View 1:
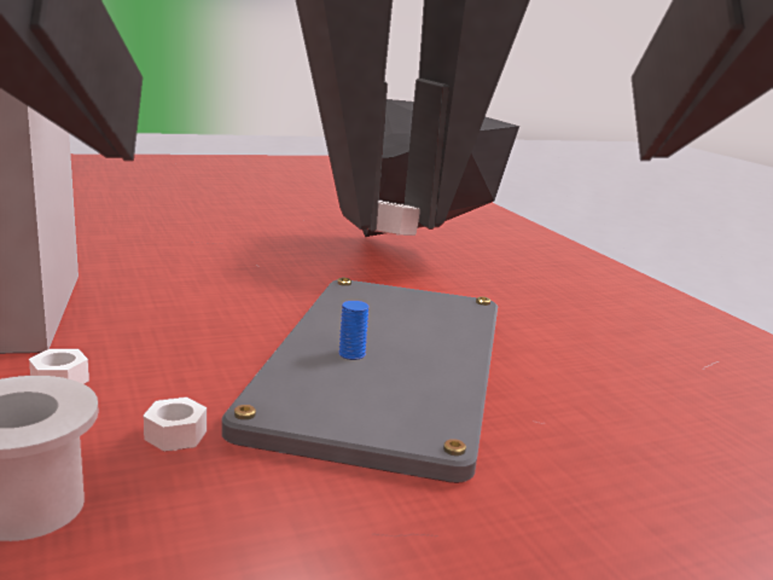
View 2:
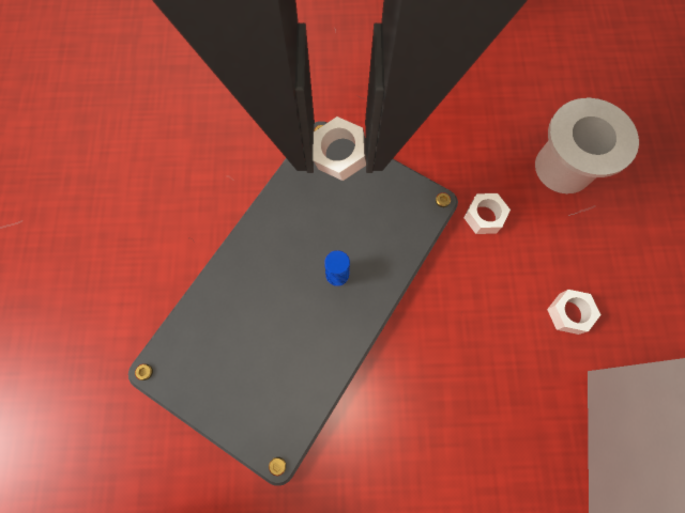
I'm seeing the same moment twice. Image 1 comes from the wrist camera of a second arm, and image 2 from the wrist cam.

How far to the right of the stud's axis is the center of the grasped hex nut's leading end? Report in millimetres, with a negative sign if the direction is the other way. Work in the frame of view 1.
6.8
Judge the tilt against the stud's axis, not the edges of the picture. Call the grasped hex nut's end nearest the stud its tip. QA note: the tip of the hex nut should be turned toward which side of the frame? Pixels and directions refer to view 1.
Right
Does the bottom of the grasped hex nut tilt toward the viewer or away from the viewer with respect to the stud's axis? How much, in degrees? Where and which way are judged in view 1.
Toward, 11 deg
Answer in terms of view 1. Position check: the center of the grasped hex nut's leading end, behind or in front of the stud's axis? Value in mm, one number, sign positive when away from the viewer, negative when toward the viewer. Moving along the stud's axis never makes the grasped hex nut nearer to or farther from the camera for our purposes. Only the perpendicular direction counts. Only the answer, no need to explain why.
-20.2
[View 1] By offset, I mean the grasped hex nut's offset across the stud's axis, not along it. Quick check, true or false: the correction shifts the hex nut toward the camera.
False
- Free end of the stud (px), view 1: (355, 305)
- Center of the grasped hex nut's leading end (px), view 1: (386, 231)
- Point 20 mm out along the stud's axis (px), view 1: (360, 238)
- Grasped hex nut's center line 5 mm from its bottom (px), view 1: (389, 211)
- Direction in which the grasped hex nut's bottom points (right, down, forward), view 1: [-0.16, 0.97, 0.16]
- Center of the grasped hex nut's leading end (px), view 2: (341, 154)
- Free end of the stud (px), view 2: (337, 262)
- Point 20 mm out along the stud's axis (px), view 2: (336, 240)
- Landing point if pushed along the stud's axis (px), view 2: (341, 198)
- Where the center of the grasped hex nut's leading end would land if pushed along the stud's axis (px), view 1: (377, 334)
